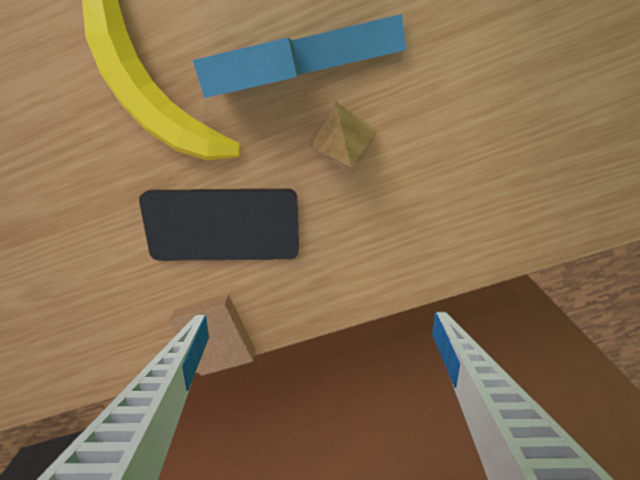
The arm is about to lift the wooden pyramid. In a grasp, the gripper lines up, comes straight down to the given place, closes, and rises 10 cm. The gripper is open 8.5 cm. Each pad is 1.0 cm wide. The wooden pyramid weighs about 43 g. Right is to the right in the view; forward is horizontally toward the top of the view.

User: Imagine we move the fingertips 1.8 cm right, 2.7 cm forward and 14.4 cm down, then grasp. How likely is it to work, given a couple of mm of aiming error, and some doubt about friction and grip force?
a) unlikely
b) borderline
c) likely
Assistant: c
